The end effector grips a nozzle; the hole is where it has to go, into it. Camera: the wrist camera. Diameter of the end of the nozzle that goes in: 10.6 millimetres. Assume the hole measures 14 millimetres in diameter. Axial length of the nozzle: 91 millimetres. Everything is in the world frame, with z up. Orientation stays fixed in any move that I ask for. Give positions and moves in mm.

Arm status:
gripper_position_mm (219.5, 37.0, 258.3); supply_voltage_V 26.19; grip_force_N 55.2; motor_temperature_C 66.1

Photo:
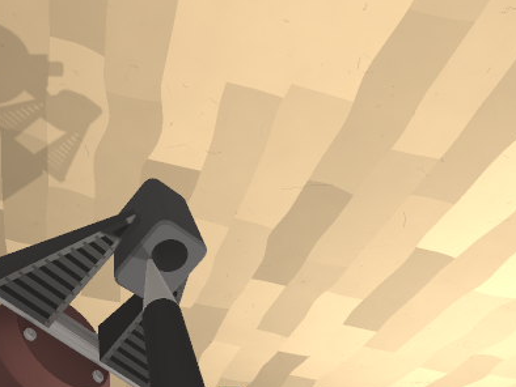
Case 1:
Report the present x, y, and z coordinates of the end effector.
(219.5, 37.0, 258.3)
